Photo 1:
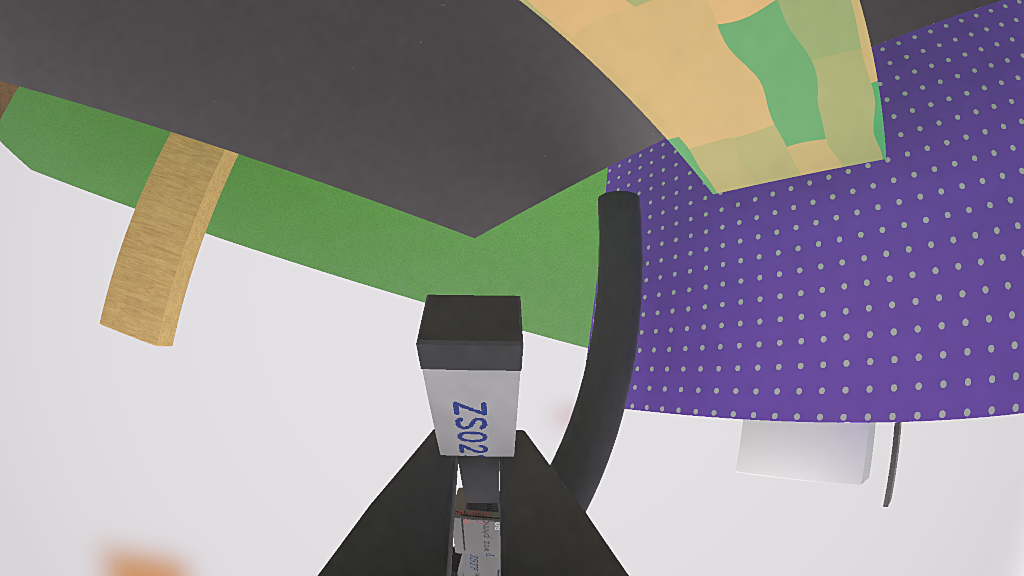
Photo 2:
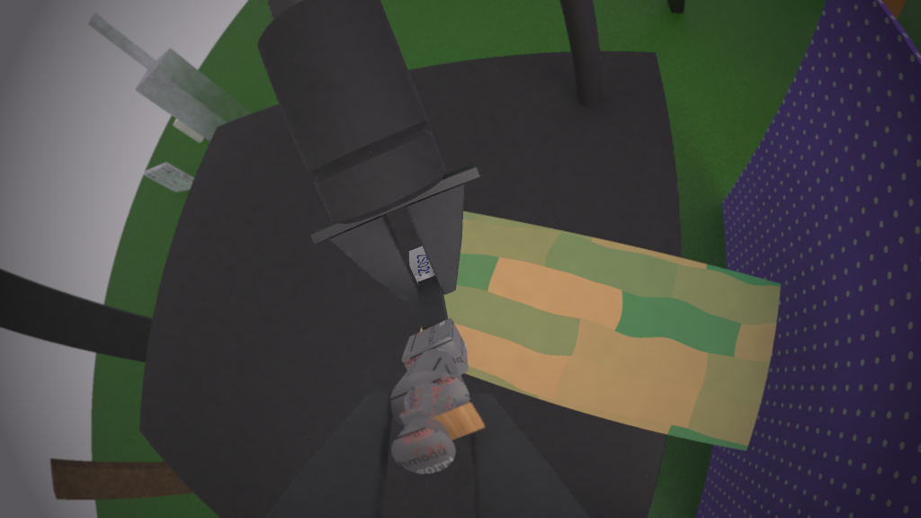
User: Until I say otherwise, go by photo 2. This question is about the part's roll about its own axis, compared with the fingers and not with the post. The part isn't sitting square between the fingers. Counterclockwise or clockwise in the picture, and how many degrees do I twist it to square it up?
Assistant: Clockwise, 27°
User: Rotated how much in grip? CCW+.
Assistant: +27°
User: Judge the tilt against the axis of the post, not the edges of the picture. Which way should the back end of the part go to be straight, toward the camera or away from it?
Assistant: Away from the camera, by 20°.
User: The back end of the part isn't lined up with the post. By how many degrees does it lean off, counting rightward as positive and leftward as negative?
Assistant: -6°
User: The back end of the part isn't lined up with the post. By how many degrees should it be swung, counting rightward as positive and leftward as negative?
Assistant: +6°
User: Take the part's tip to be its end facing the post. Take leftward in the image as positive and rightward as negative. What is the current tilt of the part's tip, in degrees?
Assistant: -6°
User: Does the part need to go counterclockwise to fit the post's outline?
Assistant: No
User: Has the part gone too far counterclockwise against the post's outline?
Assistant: Yes
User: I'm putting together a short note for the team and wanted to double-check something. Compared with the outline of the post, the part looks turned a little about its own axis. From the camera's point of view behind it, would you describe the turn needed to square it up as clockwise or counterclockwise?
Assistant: Clockwise
